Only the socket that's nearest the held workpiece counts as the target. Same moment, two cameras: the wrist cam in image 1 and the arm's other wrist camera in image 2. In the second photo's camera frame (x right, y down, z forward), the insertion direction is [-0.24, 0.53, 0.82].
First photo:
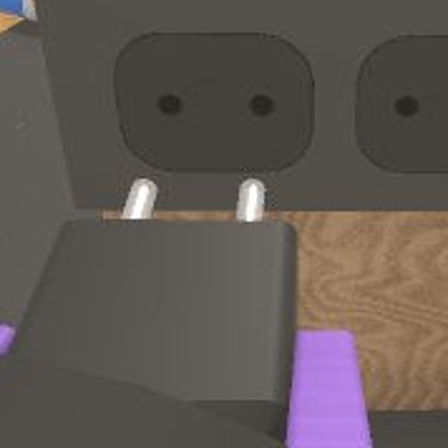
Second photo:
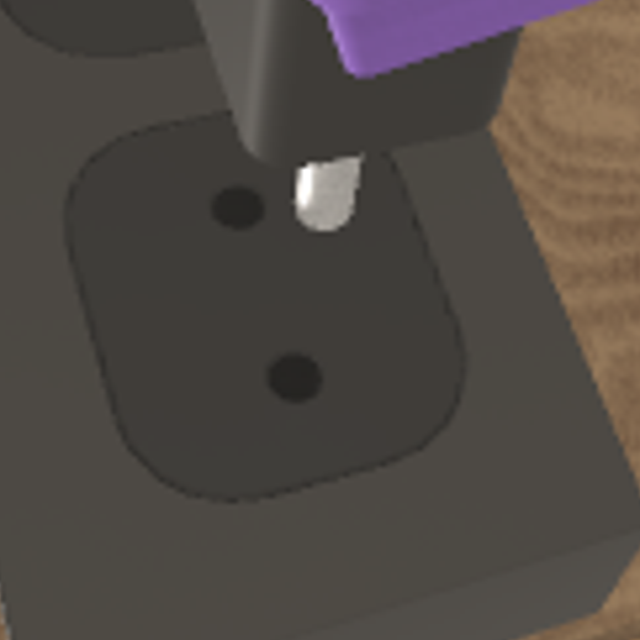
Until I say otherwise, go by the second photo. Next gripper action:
It's lined up and straight, so slide it straight in.
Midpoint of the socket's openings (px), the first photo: [215, 106]
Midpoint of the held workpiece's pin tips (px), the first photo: [199, 187]
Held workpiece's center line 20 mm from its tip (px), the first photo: [183, 259]
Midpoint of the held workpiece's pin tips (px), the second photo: [287, 112]
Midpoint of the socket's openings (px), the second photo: [266, 288]
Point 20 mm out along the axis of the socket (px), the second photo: [279, 176]
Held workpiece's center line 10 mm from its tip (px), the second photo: [296, 38]
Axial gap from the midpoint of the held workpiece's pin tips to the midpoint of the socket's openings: 29.6 mm
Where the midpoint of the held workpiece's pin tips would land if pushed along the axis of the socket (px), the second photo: [267, 287]
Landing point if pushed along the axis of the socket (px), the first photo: [216, 106]
